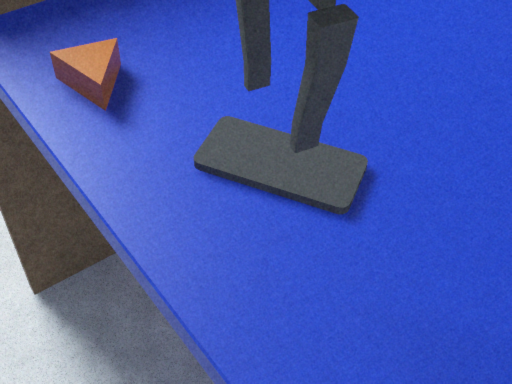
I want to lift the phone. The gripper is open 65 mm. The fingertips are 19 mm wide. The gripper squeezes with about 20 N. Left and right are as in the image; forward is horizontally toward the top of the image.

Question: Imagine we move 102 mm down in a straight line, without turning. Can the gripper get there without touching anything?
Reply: Yes
